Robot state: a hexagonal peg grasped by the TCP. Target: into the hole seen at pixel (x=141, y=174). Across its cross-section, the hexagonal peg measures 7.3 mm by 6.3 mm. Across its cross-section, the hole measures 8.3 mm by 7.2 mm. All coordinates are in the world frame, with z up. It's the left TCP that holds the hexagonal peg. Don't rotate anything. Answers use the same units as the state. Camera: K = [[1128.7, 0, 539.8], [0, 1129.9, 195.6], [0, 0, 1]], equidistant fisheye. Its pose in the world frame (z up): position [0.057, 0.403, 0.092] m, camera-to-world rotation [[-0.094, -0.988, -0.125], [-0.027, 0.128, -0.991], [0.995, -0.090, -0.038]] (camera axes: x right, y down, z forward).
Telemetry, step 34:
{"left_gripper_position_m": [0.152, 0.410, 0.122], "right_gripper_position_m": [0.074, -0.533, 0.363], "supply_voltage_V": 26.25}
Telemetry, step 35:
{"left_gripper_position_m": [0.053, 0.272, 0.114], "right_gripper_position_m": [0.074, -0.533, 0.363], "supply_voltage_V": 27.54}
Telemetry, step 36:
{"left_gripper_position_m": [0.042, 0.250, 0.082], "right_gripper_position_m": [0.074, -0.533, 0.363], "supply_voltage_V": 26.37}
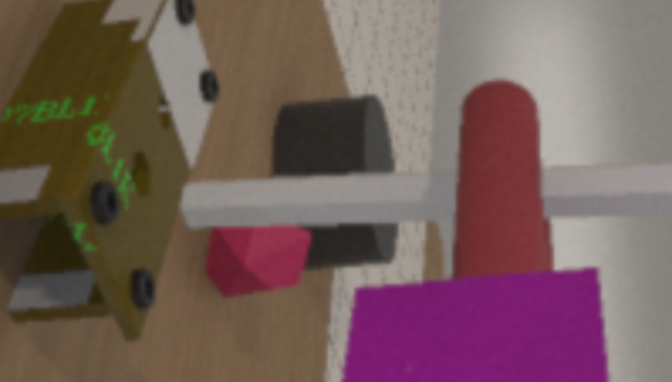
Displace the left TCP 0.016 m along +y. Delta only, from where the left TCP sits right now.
[0.000, 0.016, 0.000]
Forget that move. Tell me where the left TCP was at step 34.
[0.152, 0.410, 0.122]
